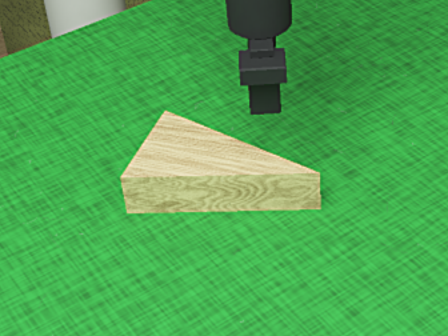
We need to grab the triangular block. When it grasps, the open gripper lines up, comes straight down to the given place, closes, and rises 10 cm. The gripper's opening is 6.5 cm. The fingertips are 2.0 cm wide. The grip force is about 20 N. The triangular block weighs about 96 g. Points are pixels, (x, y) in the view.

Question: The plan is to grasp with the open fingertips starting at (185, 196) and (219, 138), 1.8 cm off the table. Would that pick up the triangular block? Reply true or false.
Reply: true
